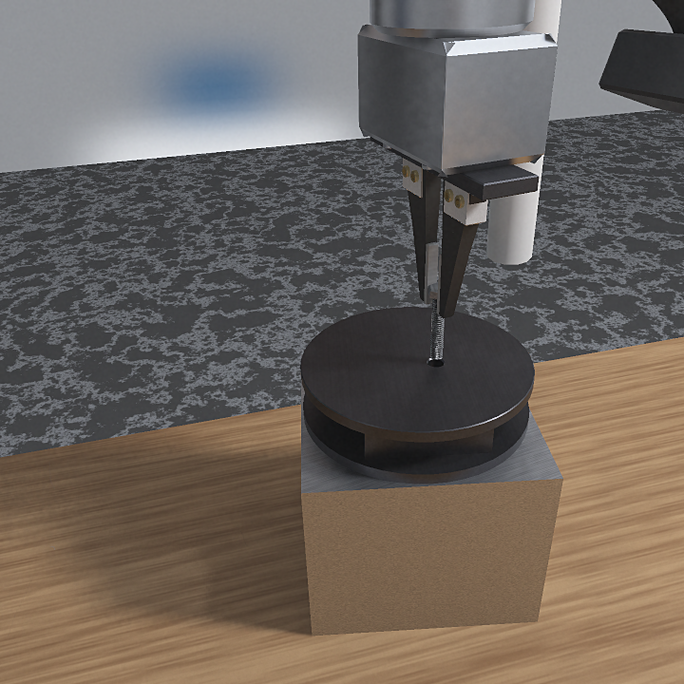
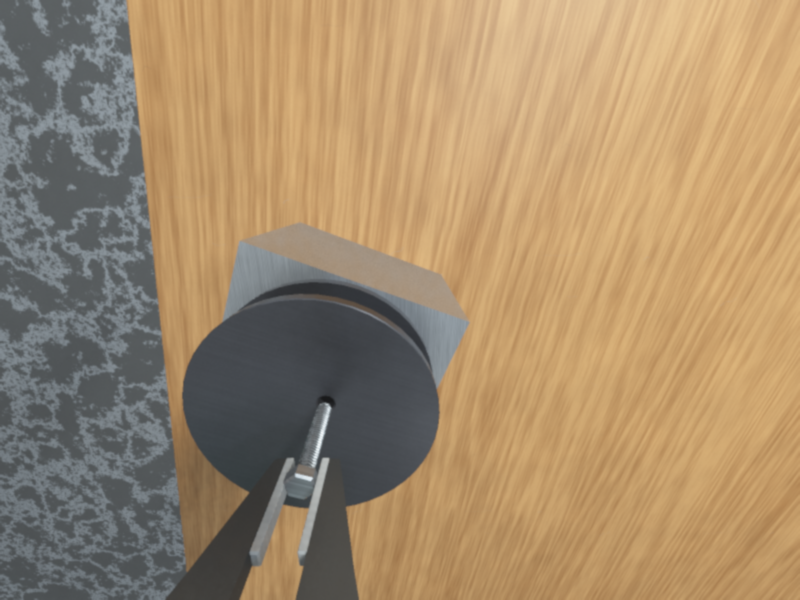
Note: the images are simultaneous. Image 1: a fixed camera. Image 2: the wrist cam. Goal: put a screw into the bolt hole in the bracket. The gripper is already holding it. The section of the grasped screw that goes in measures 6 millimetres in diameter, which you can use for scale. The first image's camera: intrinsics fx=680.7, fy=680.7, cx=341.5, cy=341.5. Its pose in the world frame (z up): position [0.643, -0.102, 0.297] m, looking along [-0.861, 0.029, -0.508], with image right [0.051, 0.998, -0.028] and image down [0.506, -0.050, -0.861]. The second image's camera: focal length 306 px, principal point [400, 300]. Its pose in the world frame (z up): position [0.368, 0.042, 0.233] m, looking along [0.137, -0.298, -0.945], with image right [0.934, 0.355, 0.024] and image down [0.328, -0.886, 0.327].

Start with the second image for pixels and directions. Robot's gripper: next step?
It's lined up and straight, so push it straight in.
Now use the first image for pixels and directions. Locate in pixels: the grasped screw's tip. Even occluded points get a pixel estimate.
[436, 356]
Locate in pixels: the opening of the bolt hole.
[435, 362]
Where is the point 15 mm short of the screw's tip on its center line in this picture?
[437, 329]
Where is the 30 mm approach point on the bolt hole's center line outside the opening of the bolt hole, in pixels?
[438, 306]
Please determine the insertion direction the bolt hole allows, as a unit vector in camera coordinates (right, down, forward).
[0.03, 0.86, 0.51]
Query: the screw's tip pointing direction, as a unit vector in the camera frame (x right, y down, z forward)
[0.03, 0.86, 0.51]
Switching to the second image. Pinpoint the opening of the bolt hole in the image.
[325, 403]
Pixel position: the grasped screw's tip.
[324, 408]
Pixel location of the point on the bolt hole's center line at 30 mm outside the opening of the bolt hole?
[307, 461]
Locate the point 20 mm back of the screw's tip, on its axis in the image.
[312, 445]
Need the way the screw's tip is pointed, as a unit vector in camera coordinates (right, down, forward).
[-0.02, -0.33, 0.94]
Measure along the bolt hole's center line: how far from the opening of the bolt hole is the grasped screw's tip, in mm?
3.2 mm
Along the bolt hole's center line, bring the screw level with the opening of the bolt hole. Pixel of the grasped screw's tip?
[326, 403]
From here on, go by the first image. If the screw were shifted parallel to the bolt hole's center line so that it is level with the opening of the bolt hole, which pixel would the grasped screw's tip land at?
[435, 362]
